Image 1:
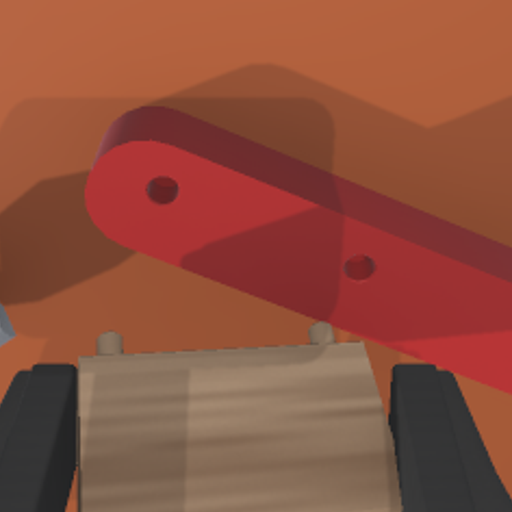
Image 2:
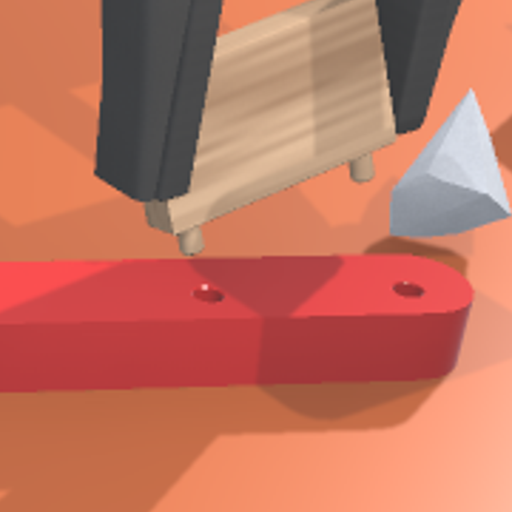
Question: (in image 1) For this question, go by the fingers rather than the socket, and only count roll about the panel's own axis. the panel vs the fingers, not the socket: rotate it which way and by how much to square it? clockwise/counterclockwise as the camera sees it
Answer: counterclockwise, 11°
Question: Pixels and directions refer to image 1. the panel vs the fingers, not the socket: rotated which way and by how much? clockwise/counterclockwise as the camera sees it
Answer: clockwise, 11°
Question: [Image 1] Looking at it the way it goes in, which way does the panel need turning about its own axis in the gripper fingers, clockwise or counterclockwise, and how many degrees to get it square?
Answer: 11° counterclockwise
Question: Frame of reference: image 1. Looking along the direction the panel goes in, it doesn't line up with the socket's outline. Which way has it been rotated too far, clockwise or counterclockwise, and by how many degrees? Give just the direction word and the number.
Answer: counterclockwise 16
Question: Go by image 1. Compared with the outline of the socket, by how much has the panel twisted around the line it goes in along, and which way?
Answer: Anticlockwise, 16°.
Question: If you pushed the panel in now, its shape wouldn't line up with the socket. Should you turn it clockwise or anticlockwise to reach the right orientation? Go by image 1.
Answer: Turn it clockwise.
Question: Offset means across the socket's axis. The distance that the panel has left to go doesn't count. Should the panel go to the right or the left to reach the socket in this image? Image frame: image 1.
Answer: The right
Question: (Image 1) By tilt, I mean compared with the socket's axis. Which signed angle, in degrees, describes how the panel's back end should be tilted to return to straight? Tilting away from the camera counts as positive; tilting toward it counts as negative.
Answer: -17°
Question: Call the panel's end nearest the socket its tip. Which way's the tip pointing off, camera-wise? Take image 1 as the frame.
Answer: Toward the camera.
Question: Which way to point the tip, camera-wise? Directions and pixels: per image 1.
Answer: Away from the camera.
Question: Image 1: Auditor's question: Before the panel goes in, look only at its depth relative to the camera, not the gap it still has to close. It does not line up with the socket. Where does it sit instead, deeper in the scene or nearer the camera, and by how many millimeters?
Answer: Deeper in the scene, 17.6 mm
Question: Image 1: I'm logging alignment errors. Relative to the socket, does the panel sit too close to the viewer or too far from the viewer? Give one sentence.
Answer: It sits too far from the viewer.
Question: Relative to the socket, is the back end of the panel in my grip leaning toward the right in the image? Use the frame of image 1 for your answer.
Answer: Yes
